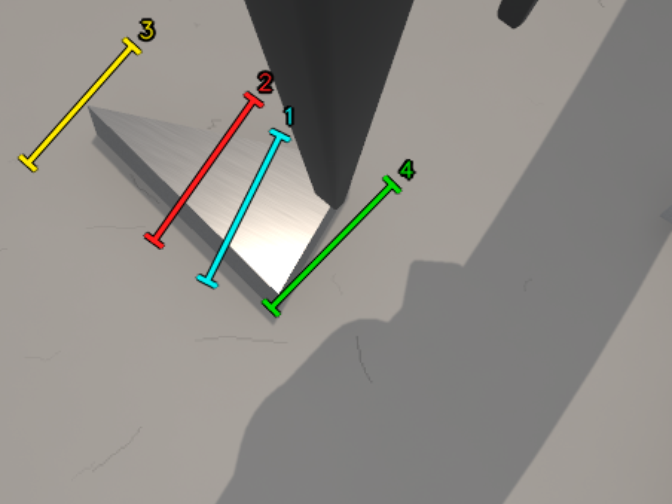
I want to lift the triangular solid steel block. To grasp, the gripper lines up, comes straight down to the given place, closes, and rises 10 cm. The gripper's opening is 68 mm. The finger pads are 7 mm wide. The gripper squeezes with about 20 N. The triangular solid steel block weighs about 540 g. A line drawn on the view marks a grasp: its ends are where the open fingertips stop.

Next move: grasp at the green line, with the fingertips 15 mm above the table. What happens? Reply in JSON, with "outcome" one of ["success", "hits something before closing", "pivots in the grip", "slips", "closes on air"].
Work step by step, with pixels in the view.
Open fingertips: (271, 307) and (392, 184)
Way in: clear.
The fingers overlap it by 8 mm from their tips.
They meet a corner or a slope.
That's too steep for friction to hold.
Answer: {"outcome": "slips"}
